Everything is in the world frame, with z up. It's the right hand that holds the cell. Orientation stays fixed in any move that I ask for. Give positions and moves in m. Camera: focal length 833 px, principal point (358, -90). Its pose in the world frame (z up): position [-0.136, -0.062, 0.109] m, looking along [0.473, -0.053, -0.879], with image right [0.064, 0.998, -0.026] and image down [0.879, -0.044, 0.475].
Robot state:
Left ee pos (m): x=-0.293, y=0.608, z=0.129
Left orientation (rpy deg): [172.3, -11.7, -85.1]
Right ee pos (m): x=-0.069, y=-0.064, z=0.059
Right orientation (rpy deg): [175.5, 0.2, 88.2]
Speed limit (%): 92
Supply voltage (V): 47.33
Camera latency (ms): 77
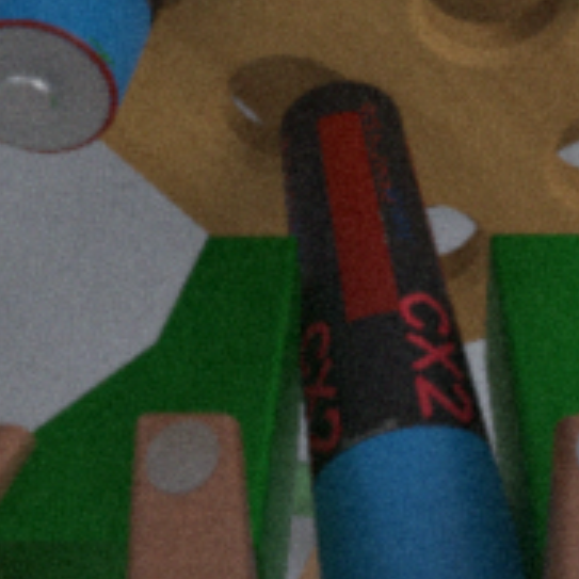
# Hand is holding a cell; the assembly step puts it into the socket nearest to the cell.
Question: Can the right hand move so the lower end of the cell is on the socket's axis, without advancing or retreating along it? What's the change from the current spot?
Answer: x=0.001, y=-0.007, z=0.000
